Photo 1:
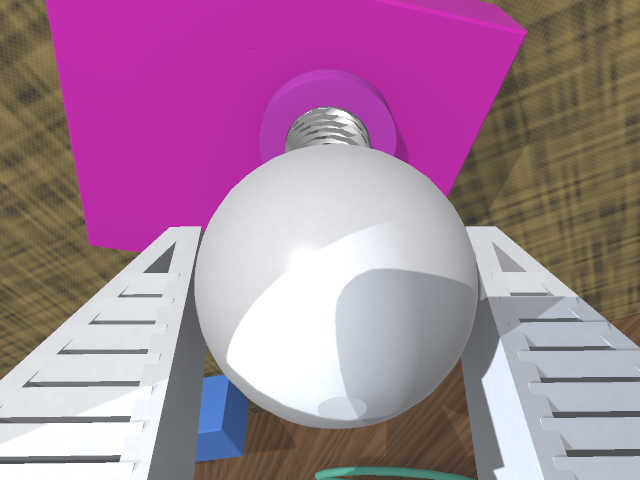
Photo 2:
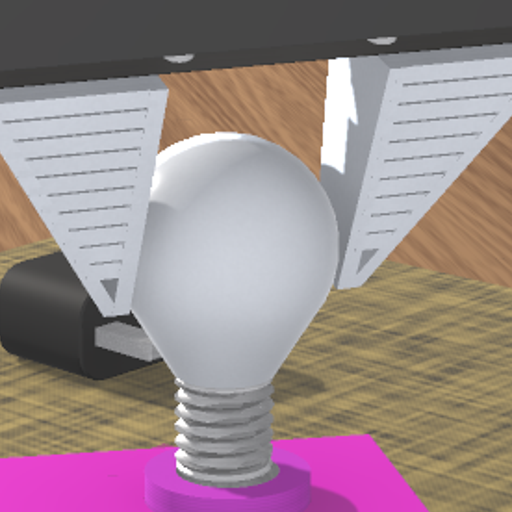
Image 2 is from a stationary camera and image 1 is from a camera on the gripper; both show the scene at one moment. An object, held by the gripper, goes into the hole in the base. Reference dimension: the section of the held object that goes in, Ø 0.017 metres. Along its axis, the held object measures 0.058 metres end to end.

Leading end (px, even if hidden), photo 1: [326, 143]
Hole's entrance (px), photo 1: [327, 146]
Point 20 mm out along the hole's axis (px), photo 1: [331, 205]
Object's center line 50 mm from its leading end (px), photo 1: [338, 349]
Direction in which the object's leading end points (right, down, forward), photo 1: [-0.02, -0.66, 0.75]
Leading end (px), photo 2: [224, 467]
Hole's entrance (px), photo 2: [227, 469]
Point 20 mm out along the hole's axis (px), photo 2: [227, 357]
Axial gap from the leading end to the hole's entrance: 0 mm
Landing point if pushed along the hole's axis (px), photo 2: [224, 468]
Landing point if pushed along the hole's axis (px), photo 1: [326, 143]
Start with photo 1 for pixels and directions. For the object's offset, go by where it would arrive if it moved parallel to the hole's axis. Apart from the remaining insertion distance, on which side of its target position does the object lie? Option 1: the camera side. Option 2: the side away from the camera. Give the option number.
1
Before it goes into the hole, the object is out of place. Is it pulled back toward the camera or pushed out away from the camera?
Pulled back
